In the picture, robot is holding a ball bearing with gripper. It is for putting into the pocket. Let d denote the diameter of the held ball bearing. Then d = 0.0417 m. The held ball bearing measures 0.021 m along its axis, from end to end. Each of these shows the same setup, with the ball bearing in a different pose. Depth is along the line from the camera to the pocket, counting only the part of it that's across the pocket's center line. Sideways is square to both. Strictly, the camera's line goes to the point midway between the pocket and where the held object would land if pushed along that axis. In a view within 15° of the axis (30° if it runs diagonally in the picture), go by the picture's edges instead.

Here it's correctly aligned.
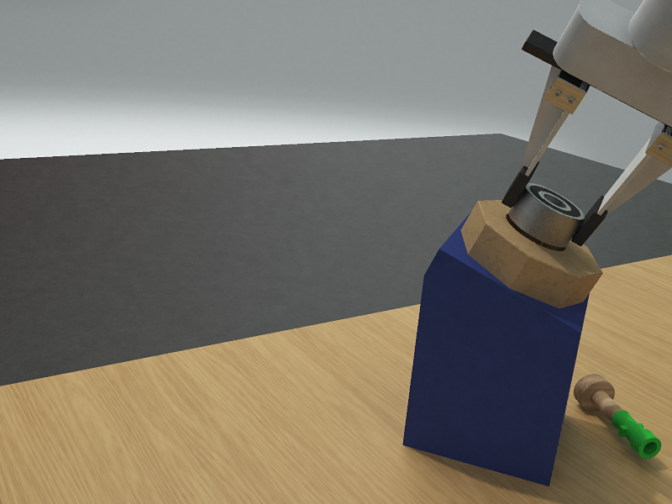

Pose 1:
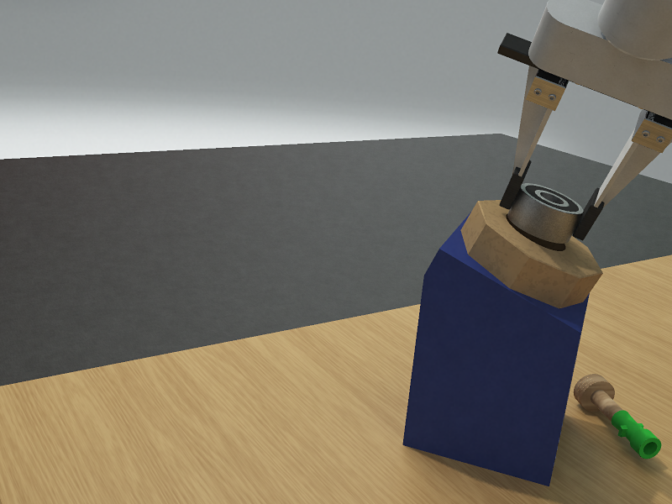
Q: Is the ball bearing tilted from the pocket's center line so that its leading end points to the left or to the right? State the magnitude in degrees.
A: Right, 6°
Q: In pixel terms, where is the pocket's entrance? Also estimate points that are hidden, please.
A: (535, 231)
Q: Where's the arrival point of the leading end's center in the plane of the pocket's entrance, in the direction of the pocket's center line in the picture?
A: (536, 230)
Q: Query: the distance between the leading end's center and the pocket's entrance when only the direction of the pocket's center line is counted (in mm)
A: 2.5 mm

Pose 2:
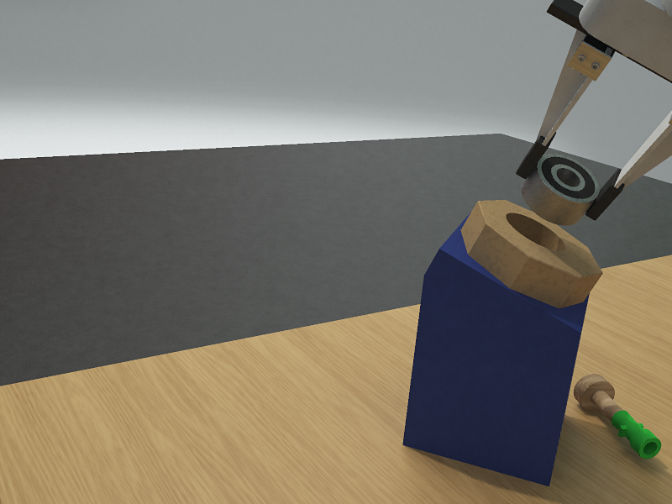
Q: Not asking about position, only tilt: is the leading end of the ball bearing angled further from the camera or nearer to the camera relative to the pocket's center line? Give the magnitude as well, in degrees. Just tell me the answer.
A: Further, 21°
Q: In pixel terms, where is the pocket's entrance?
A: (535, 231)
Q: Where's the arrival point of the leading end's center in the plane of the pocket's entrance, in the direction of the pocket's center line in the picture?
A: (533, 229)
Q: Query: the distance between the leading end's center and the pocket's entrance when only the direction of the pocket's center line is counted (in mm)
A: 21.8 mm

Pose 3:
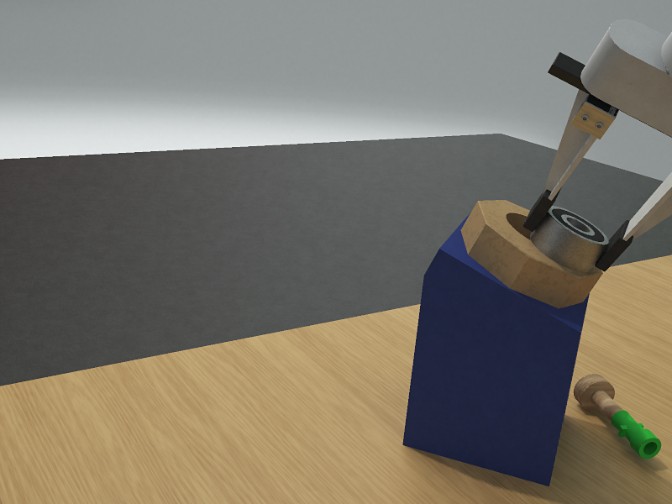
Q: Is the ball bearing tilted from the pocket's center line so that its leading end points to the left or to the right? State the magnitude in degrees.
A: 0°
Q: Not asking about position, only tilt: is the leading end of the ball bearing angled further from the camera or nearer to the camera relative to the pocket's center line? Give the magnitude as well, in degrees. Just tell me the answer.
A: 0°
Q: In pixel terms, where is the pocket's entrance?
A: (535, 231)
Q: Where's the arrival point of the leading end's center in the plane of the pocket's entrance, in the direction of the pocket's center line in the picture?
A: (559, 252)
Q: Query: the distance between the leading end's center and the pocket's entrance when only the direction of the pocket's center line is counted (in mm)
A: 0.2 mm

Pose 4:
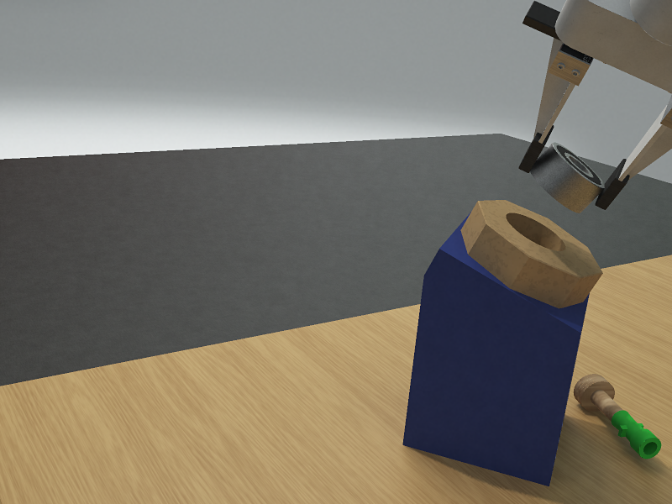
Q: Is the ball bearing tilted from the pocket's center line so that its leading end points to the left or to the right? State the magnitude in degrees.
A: Left, 11°
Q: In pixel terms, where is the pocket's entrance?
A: (535, 231)
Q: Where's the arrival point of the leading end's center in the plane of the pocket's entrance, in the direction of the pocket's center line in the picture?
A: (531, 228)
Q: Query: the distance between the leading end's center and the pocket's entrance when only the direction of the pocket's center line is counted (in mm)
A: 29.4 mm

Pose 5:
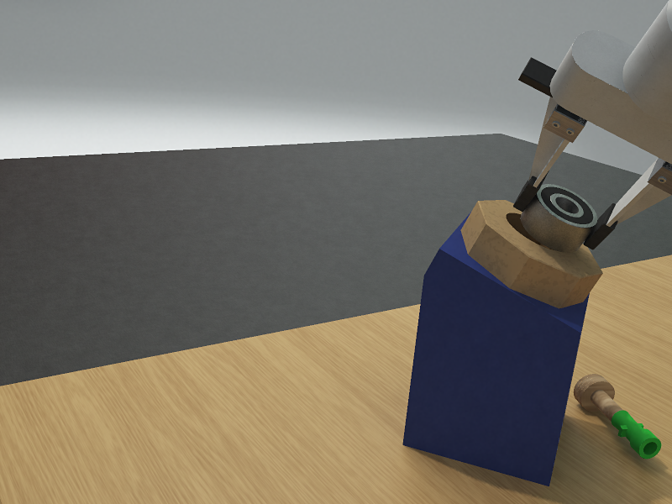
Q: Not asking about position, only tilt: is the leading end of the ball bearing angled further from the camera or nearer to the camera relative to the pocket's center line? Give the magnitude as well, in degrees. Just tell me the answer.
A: Further, 12°
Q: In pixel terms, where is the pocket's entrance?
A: (535, 231)
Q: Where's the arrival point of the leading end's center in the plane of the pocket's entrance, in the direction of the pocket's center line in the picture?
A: (546, 236)
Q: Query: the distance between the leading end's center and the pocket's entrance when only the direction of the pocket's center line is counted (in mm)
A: 5.0 mm

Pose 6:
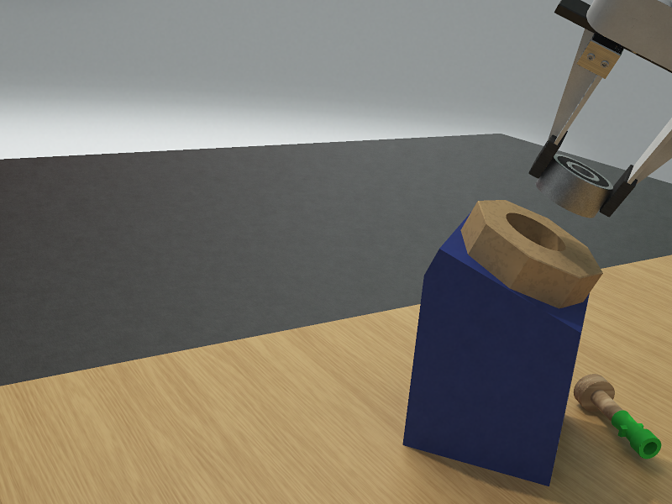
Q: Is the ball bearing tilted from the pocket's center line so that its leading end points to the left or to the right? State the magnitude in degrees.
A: 0°
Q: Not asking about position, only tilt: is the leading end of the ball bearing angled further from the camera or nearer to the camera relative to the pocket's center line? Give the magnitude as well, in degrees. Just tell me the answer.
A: 0°
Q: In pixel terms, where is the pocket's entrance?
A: (535, 231)
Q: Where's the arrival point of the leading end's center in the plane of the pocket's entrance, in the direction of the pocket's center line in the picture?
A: (544, 232)
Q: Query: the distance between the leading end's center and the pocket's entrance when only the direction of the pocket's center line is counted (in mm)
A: 25.5 mm

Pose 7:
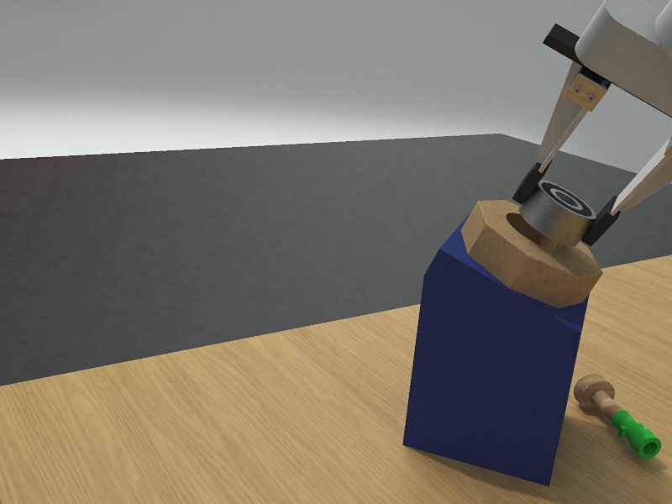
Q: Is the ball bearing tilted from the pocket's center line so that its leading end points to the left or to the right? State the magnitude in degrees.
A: Left, 2°
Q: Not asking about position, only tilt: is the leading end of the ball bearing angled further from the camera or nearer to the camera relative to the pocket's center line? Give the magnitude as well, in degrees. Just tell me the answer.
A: 0°
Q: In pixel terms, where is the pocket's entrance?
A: (535, 231)
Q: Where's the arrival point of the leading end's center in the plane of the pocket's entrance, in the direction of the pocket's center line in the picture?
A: (540, 237)
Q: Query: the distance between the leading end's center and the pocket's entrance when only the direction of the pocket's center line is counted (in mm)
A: 8.6 mm
